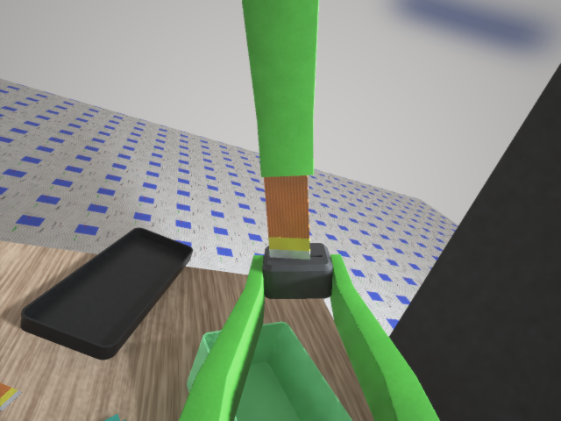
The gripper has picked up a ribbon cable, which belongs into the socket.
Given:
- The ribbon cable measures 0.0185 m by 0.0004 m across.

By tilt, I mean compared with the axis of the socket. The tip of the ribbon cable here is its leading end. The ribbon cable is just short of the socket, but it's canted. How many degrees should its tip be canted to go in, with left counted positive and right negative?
+2.4°

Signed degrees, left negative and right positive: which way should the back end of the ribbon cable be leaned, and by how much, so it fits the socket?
+2.4°

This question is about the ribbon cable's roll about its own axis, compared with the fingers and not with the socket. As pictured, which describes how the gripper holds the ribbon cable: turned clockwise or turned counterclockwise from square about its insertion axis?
It's held turned clockwise from square.

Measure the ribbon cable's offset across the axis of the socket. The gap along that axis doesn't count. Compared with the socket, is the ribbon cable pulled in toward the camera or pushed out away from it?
Pulled in

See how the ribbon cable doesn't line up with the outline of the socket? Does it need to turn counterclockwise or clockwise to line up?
counterclockwise

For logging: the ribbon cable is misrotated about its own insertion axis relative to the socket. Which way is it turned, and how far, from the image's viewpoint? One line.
clockwise 12.9 degrees

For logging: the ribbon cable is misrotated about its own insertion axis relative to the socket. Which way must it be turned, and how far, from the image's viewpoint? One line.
counterclockwise 12.9 degrees

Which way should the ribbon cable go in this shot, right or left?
It should go right.

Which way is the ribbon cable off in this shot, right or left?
It's off to the left.
